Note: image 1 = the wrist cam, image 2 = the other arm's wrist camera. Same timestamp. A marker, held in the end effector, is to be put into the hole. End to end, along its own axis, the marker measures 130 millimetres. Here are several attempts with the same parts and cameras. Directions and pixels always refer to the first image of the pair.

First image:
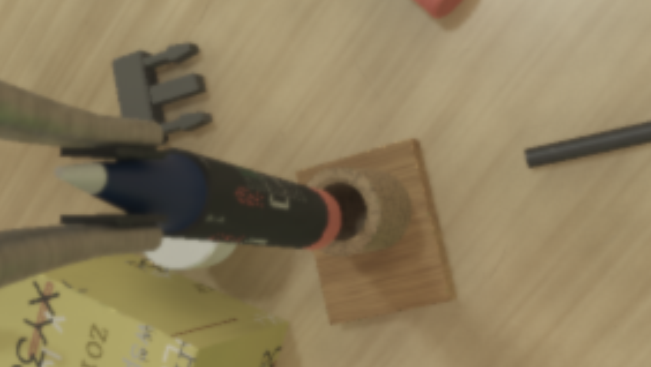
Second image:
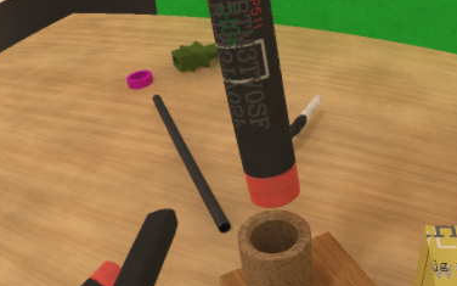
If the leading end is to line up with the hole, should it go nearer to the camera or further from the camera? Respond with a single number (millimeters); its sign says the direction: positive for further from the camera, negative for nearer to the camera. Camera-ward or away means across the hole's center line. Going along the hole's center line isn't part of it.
0
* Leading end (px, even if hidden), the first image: [312, 219]
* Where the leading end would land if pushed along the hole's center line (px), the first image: [336, 218]

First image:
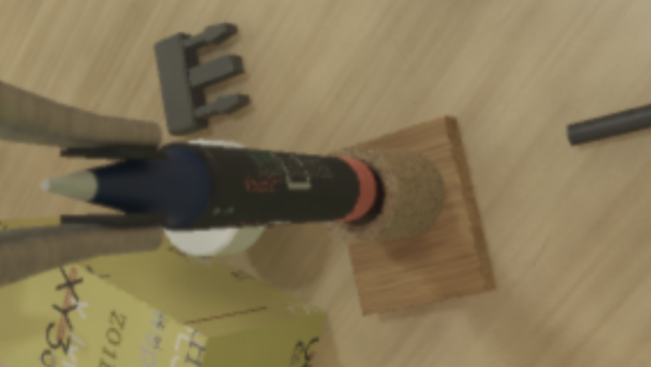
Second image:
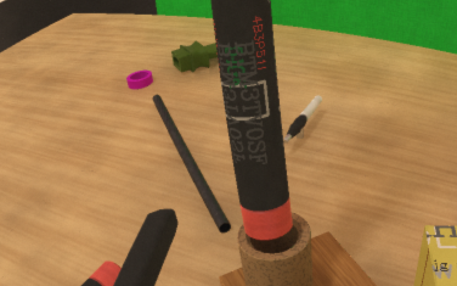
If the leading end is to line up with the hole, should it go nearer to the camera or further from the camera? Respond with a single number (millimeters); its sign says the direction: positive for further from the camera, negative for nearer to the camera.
0
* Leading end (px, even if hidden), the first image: [347, 189]
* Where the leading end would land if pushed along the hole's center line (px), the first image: [353, 189]

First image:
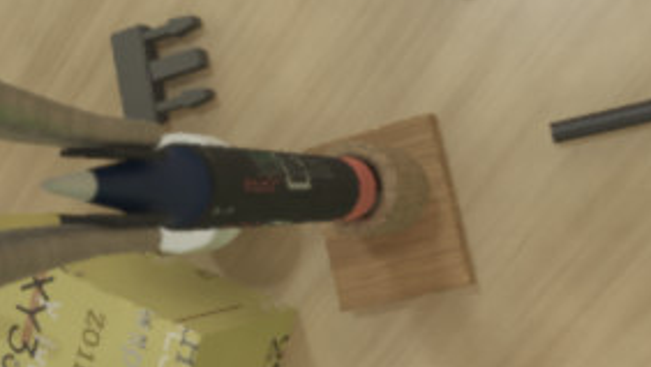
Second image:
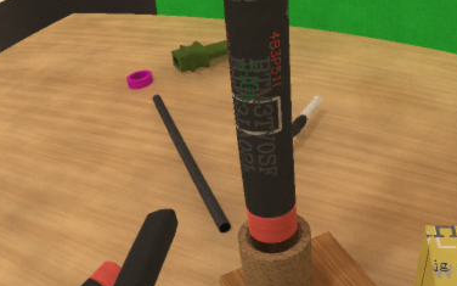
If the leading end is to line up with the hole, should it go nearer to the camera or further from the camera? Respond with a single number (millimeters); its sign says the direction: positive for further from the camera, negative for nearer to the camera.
0
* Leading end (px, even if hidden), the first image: [347, 189]
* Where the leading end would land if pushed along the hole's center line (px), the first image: [350, 189]

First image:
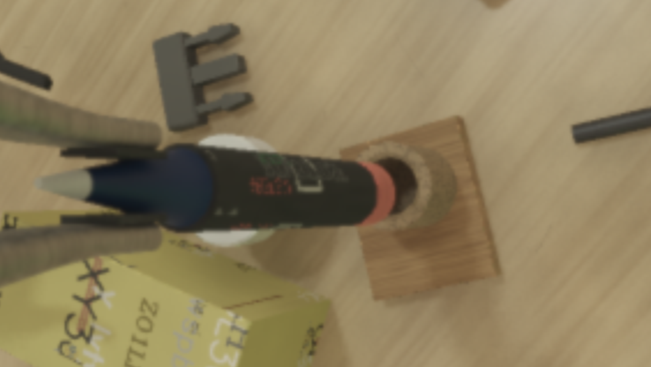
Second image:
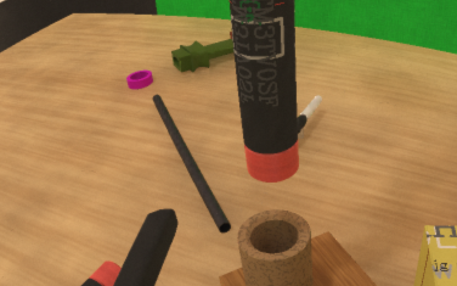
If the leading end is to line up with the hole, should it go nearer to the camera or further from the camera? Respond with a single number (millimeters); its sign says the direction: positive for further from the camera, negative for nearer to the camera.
3
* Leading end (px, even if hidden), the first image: [366, 194]
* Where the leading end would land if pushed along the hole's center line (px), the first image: [397, 194]

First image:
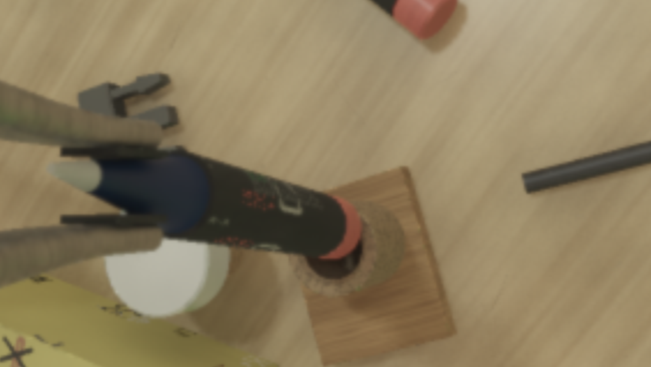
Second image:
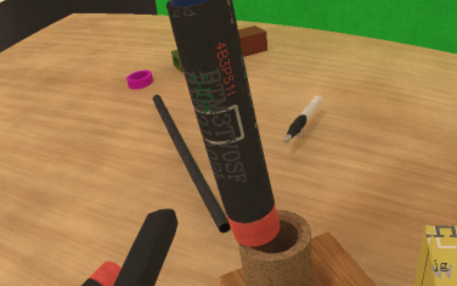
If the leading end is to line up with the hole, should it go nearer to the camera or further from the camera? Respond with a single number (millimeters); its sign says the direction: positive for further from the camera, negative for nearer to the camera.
2
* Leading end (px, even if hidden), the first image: [332, 228]
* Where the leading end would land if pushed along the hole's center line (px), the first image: [334, 227]

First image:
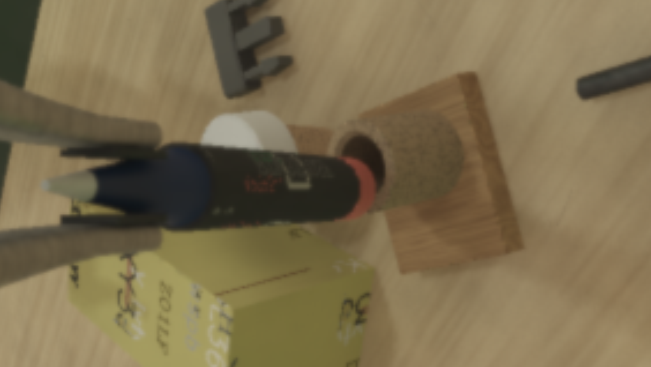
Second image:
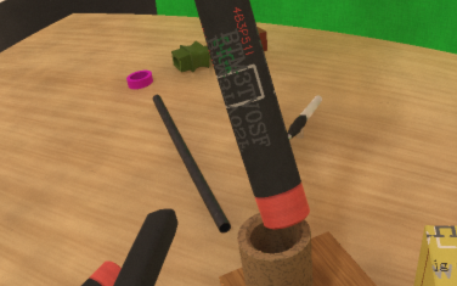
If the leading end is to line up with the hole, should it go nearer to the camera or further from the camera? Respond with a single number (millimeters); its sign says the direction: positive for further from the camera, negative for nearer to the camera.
-1
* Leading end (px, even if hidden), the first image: [347, 189]
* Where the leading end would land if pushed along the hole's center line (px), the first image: [360, 186]
